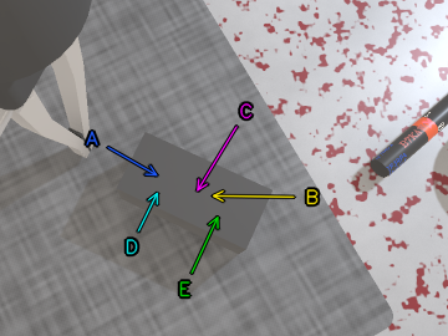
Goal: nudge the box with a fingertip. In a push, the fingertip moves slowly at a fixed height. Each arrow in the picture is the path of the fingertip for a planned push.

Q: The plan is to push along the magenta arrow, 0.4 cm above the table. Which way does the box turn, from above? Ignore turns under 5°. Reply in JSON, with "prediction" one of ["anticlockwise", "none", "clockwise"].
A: {"prediction": "none"}
